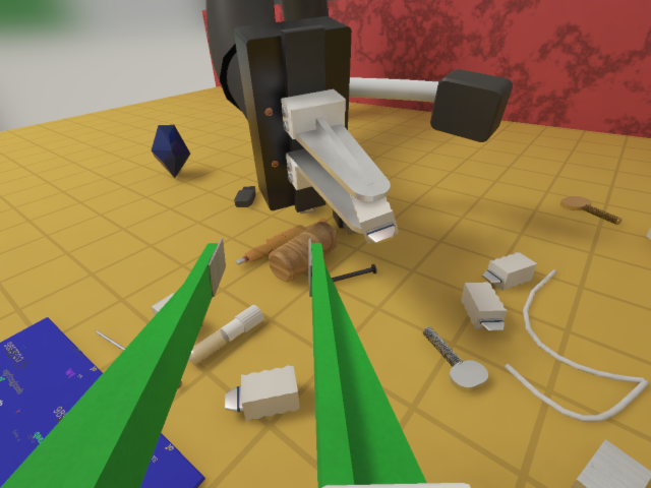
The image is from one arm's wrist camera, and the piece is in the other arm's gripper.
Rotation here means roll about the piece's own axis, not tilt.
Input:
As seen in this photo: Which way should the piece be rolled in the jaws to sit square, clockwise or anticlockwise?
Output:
Clockwise
